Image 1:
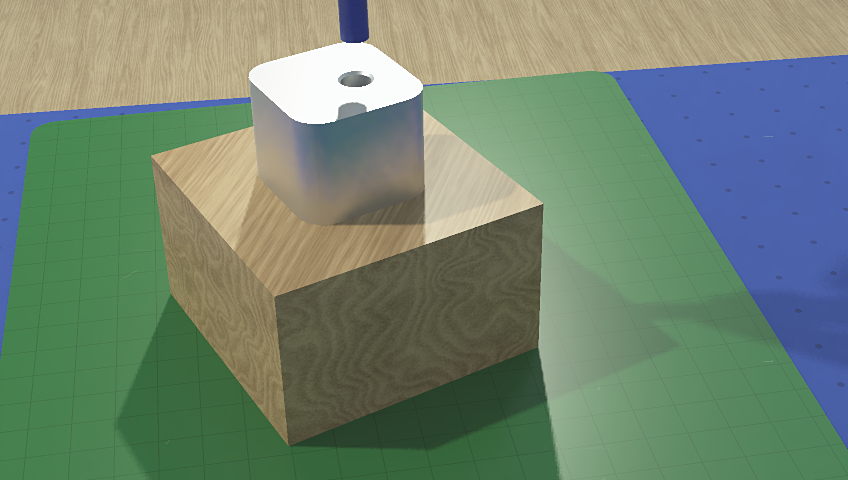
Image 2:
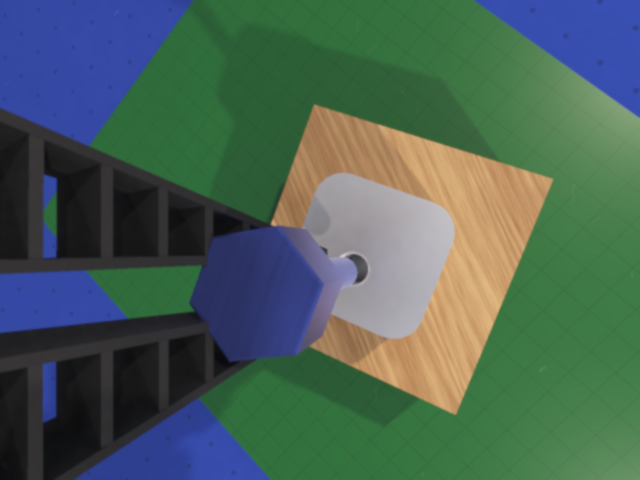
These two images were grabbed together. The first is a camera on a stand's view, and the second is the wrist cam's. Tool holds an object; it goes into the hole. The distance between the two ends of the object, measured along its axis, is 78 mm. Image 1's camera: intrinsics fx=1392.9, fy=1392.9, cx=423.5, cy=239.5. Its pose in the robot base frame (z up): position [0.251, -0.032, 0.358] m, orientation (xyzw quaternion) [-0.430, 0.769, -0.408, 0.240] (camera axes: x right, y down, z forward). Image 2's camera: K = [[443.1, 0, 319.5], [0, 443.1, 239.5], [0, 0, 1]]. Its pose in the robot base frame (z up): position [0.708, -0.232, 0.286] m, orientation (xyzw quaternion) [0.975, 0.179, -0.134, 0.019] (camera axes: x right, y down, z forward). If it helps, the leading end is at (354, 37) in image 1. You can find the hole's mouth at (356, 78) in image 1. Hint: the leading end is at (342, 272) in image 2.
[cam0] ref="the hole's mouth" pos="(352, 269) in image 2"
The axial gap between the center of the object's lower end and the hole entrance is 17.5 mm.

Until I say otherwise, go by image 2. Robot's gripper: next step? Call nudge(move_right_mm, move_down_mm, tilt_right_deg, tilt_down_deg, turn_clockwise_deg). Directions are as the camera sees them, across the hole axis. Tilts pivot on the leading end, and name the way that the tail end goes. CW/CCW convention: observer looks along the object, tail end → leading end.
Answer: nudge(0.2, -0.2, 0, 0, 0)
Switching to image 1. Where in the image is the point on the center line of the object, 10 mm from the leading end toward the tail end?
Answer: (353, 12)
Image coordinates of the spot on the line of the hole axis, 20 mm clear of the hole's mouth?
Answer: (353, 31)
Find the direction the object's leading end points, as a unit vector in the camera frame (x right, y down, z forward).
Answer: [0.03, 0.83, 0.55]
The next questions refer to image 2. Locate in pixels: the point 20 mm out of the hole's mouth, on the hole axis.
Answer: (341, 272)
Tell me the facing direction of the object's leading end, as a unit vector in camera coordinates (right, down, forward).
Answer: [0.26, 0.02, 0.97]
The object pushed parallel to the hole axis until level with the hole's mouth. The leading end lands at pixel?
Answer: (351, 269)
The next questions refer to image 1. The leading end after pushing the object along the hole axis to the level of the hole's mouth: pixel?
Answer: (356, 78)
